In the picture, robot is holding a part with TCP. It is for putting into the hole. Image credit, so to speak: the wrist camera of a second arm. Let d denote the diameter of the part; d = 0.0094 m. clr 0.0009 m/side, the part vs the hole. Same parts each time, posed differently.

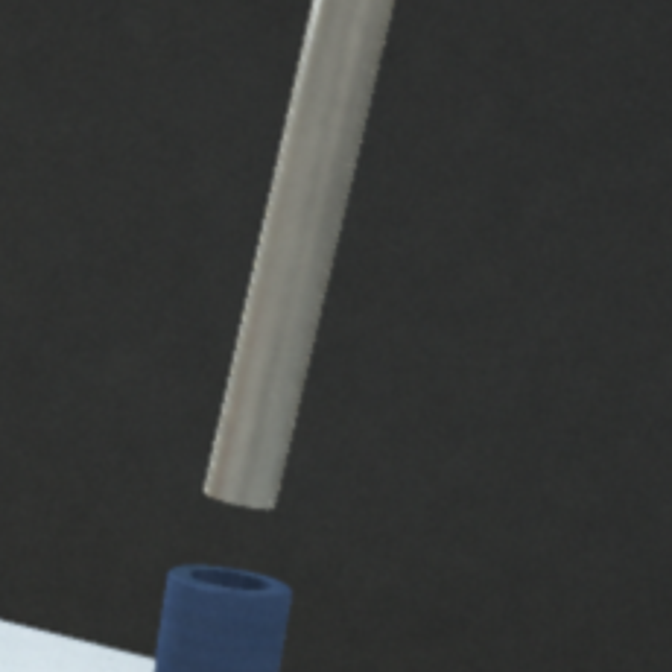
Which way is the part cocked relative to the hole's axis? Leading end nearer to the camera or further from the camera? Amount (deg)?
1° further
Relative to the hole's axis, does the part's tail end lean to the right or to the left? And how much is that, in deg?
4° right
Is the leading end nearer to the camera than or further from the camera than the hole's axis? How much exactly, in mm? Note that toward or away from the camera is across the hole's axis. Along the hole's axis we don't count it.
1.6 mm nearer
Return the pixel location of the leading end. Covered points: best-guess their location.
[239, 499]

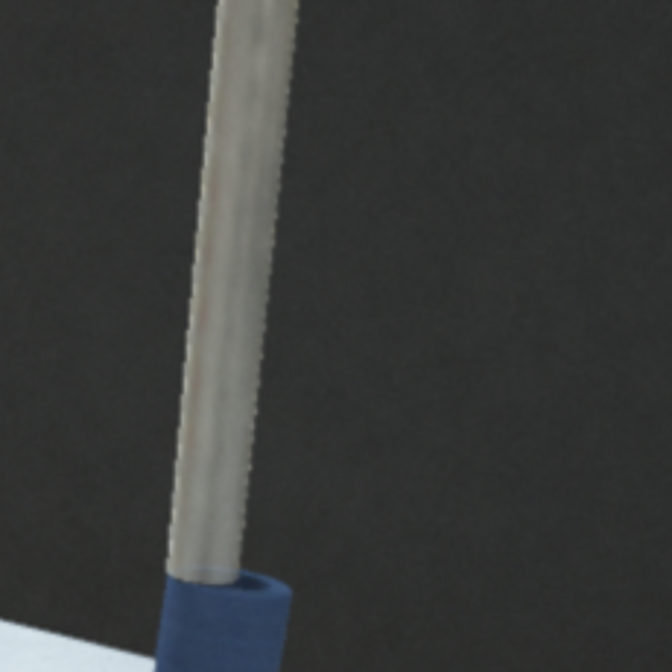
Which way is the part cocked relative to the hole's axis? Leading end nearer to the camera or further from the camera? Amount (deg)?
4° further
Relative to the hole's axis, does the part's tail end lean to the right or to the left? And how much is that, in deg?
3° left
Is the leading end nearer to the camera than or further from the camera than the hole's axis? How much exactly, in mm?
2.2 mm nearer
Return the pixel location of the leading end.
[202, 574]

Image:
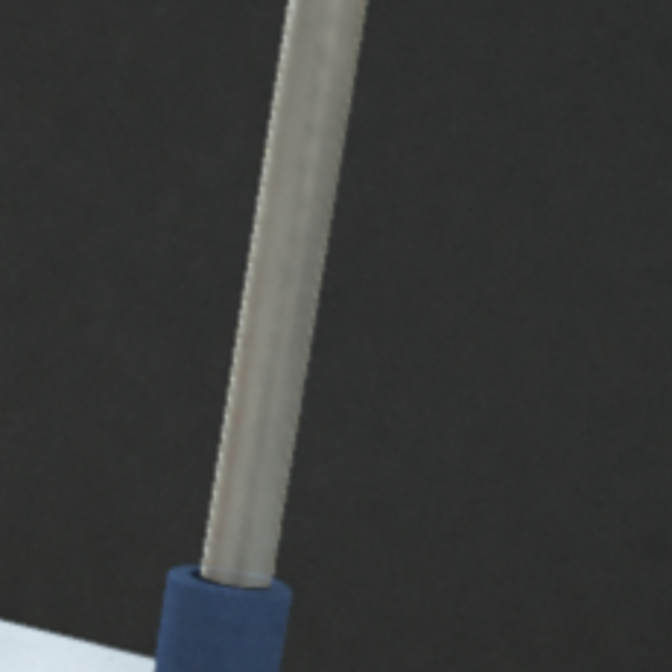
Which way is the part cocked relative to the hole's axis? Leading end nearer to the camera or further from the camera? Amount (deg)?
0°
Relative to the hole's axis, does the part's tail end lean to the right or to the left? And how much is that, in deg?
0°
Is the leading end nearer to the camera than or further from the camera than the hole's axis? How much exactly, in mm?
0.3 mm further
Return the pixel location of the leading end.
[235, 579]

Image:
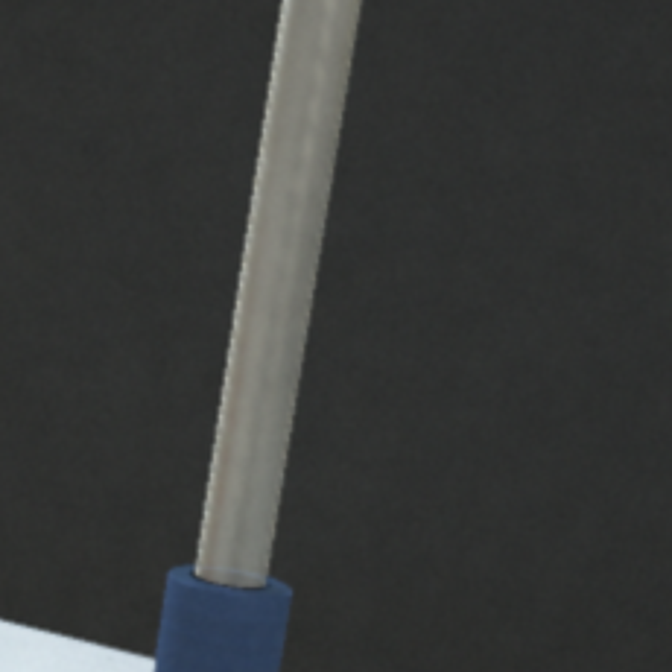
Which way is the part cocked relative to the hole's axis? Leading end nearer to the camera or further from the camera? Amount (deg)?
0°
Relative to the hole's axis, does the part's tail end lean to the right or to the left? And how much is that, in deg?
0°
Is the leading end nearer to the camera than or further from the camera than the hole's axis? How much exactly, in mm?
0.0 mm
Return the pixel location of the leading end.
[230, 578]

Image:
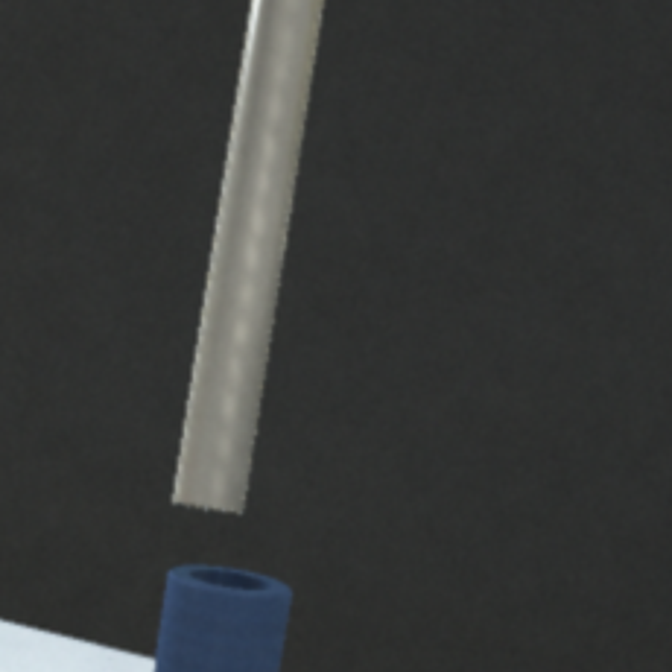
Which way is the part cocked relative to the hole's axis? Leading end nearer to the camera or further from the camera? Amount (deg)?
11° nearer
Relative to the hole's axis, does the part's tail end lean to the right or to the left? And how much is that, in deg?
0°
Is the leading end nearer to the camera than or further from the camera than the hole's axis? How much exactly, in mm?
0.2 mm further
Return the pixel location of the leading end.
[207, 508]

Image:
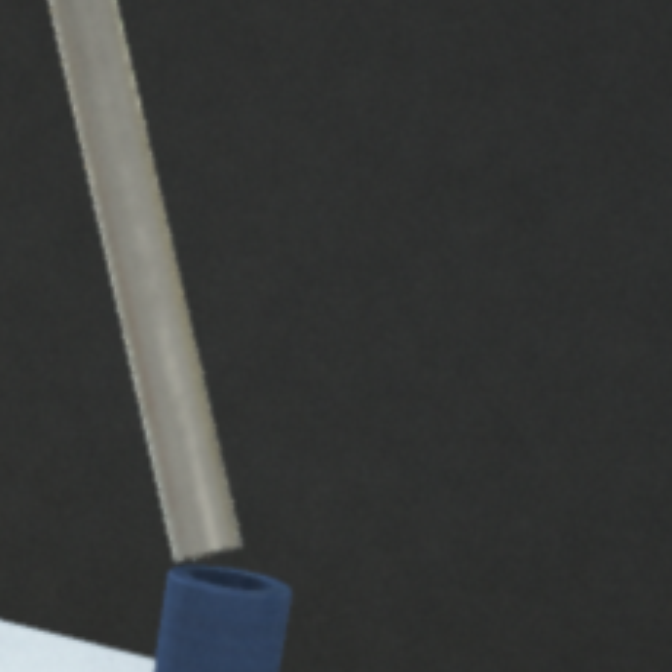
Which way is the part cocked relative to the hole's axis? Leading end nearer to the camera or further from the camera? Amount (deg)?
14° nearer
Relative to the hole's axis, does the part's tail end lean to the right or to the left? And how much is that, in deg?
22° left
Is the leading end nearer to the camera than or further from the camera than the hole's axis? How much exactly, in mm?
1.9 mm further
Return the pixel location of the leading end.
[208, 554]

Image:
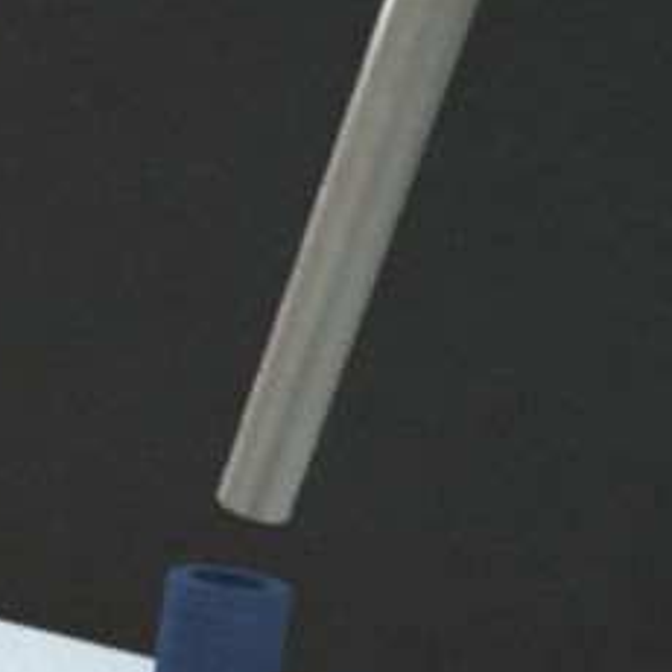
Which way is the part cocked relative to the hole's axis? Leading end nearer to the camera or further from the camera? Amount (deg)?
12° further
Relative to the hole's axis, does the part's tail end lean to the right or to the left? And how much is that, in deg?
10° right
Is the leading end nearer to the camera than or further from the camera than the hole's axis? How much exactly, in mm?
4.5 mm nearer
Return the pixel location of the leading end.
[252, 506]

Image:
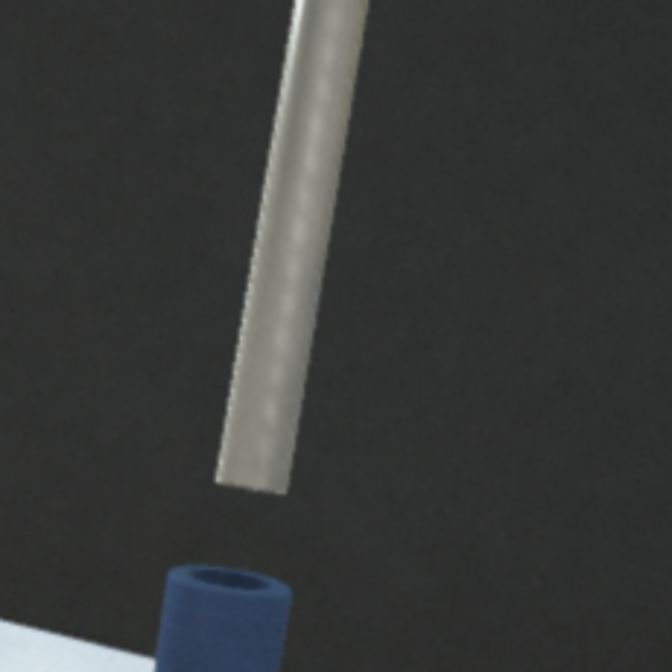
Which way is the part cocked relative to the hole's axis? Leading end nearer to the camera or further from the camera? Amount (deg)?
9° nearer
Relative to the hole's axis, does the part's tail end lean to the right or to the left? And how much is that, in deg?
0°
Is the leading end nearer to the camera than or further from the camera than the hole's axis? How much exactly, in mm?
1.6 mm further
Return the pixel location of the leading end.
[250, 488]
